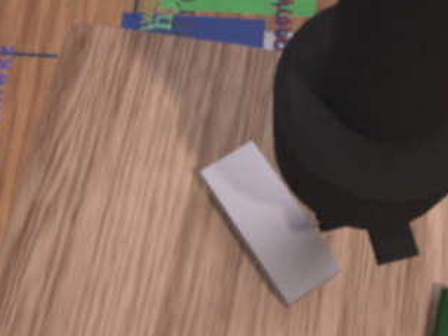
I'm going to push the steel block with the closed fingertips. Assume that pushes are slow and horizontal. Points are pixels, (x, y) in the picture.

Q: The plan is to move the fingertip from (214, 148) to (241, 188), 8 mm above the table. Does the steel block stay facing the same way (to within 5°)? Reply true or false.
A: true
